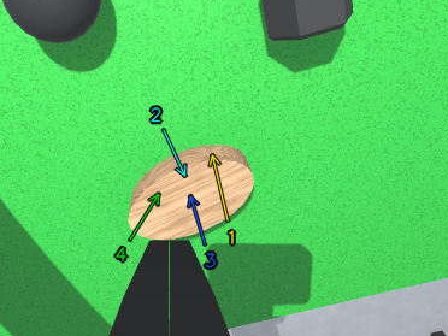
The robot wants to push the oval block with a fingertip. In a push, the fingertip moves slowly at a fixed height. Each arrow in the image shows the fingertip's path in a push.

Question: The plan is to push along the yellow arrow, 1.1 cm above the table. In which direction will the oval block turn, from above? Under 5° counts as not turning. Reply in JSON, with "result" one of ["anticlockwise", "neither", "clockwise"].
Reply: {"result": "anticlockwise"}
